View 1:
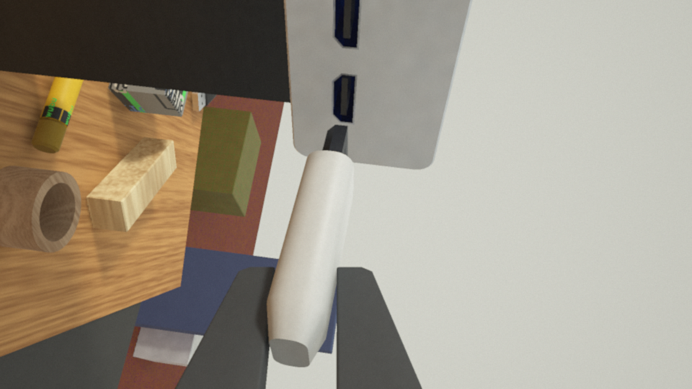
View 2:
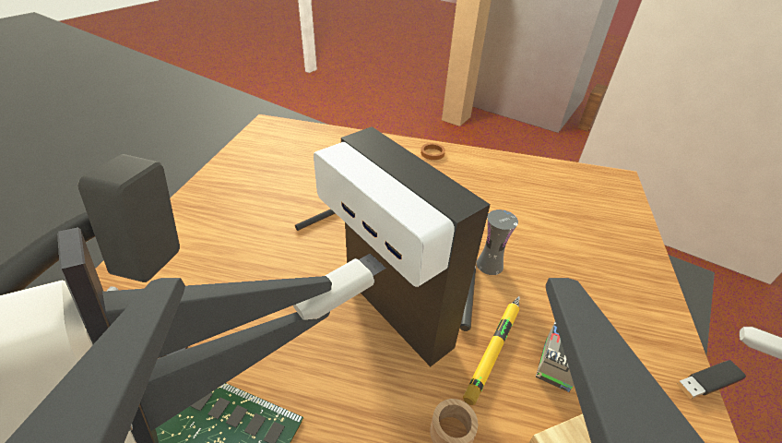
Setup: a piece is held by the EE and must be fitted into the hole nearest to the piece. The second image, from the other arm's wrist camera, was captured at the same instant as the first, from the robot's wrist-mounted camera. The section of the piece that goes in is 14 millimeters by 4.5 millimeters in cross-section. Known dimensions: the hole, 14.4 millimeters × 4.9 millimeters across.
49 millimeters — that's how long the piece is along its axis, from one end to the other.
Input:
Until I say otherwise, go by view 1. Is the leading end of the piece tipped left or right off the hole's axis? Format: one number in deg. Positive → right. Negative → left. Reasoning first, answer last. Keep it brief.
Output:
Leading end at (337, 146)
30 mm back along its center line: (311, 260)
If it were straight, that would be at (316, 260)
The difference has a component of 4.4 px left
At about 5.31 px/mm, that's 4.4 / 5.31 = 0.8 mm
Its tail end leans asin(0.8 / 30) = 2° that way, so its leading end points right
Answer: 2
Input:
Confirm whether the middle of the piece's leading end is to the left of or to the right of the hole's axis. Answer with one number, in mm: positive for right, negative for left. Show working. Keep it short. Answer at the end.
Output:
Leading end at (337, 146), hole at (343, 99)
Gap along the axis ≈ 12.8 mm
Pushed straight in, it lands at (345, 108)
Its miss has a component of 3.4 px right
Scale that way ≈ 4.23 px/mm
Offset = 3.4 / 4.23 = 0.8 mm
Answer: 0.8
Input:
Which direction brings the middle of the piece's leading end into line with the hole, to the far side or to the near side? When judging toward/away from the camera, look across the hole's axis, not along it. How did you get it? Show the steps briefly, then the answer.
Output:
View 1: leading end at (337, 146), hole at (343, 99)
View 2: leading end at (378, 263), hole at (393, 250)
Let g be the gap along the axis, d the offset away from view 1's camera, and s the offset to the right in view 1
s ≈ 0.8 mm
In view 1 it looks 10.5 mm out along the axis: 0.66 g + 0.75 d = 10.5
In view 2 it looks 10.3 mm out along the axis: 0.88 g - 0.24 d - 0.41 s = 10.3
Solving: g = 12.8 mm, d = 2.7 mm
Answer: near side
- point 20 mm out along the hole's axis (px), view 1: (331, 161)
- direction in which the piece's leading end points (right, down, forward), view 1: [0.16, -0.77, 0.62]
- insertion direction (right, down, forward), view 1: [0.14, -0.77, 0.62]
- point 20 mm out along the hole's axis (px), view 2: (364, 267)
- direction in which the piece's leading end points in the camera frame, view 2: [0.78, -0.41, 0.48]
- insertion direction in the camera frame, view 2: [0.78, -0.39, 0.49]
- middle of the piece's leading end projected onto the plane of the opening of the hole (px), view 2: (396, 253)
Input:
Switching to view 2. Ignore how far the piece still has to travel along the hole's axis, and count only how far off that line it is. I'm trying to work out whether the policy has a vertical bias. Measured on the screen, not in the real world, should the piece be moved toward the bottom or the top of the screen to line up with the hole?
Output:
Top
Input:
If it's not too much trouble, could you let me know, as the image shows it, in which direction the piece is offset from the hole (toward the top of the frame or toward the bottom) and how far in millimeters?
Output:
Toward the bottom of the frame, 1.9 mm
